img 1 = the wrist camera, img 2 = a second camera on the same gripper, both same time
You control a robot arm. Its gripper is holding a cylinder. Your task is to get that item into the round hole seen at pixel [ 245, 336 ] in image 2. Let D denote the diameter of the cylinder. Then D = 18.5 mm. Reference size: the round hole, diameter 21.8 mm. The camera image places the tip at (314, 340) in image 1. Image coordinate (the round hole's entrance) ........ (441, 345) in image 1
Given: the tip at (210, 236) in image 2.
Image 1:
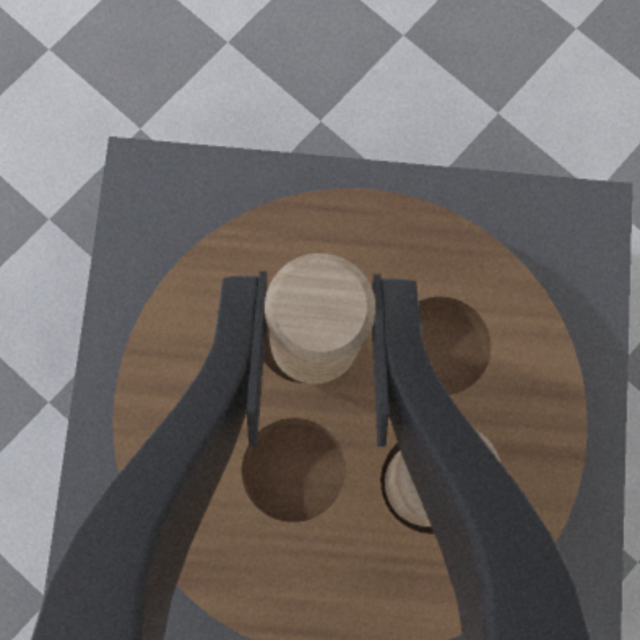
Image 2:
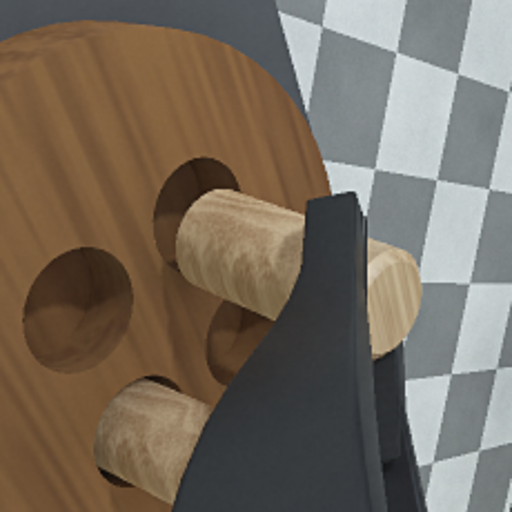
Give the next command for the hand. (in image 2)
Swing the cylinder's tail end 4° toward the top of the picture, pivoting on its tip. Shift the cylinder 16 mm toward the bottom of the picture and 22 mm further from the camera. Then push it straight in.

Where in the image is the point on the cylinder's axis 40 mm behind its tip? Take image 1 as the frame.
(320, 308)

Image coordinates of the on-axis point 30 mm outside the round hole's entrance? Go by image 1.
(461, 314)

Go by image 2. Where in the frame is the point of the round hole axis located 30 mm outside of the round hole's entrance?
(360, 377)

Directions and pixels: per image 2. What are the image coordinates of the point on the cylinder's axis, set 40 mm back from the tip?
(377, 302)

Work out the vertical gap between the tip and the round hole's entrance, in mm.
4 mm

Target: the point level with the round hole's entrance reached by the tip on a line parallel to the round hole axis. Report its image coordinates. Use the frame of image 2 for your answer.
(194, 232)

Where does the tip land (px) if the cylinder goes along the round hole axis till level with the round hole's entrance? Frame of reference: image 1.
(314, 344)
